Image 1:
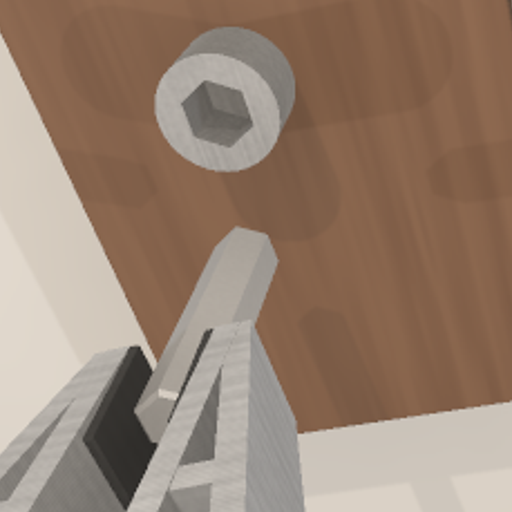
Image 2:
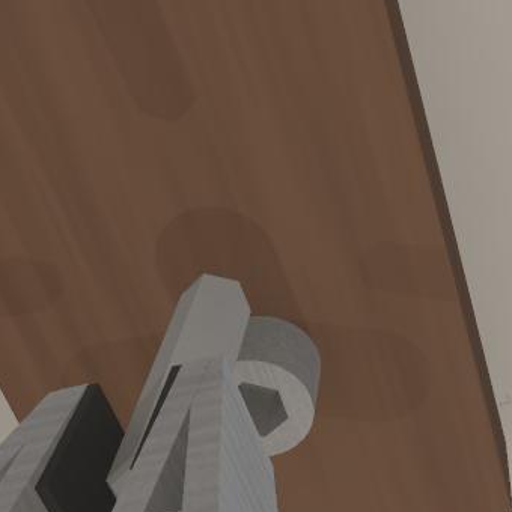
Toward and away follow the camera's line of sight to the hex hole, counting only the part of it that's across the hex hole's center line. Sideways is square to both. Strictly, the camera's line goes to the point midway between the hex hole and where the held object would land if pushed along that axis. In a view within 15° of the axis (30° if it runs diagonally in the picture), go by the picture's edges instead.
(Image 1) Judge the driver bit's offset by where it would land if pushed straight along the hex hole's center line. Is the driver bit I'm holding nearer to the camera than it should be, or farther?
It's farther than it should be.

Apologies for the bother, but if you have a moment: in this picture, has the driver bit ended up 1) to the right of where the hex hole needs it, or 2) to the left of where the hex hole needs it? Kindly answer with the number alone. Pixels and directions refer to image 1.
1

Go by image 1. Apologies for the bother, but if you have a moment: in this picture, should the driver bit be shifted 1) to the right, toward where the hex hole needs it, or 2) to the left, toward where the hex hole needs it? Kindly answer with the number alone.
2
